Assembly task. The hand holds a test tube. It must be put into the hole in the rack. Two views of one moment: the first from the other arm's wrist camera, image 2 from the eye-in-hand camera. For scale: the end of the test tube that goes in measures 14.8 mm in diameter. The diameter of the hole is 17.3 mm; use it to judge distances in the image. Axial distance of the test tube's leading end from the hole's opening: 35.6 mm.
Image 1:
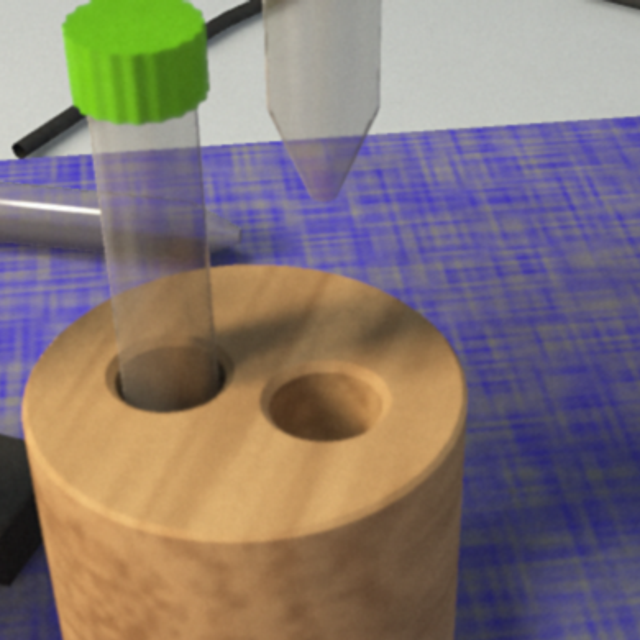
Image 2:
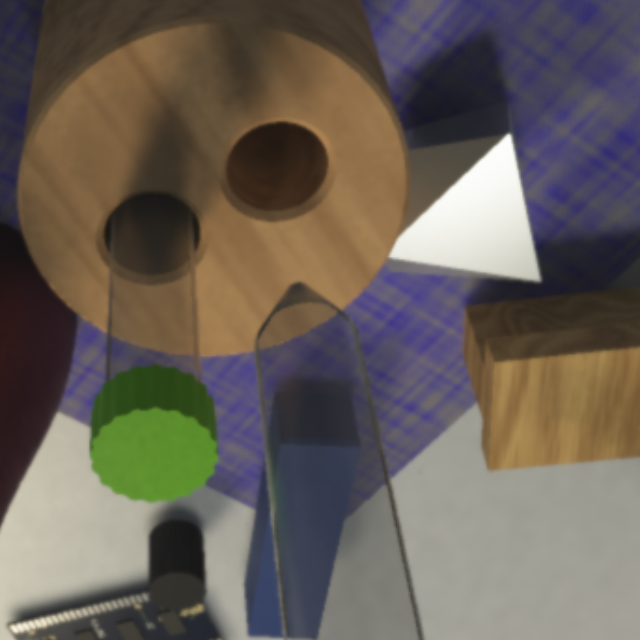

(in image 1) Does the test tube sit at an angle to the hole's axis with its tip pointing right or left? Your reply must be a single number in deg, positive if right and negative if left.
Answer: -1

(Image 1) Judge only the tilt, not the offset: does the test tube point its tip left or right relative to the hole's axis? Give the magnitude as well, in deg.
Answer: 1° left

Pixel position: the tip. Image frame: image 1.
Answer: (323, 194)

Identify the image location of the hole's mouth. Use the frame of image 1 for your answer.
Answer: (325, 399)

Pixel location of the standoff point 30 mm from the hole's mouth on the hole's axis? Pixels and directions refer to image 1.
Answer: (322, 229)

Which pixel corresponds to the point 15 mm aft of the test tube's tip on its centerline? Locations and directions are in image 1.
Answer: (323, 92)

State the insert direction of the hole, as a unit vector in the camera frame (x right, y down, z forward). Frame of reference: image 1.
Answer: [-0.01, 0.74, 0.67]

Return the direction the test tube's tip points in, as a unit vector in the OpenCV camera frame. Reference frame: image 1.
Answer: [-0.02, 0.75, 0.66]

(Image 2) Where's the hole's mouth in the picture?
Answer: (277, 171)

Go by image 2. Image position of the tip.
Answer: (298, 292)

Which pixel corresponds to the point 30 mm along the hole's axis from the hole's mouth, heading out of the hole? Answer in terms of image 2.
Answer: (293, 272)

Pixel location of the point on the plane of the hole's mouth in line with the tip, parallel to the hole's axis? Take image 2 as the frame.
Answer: (279, 170)

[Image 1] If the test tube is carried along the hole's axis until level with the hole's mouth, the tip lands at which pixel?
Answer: (327, 400)
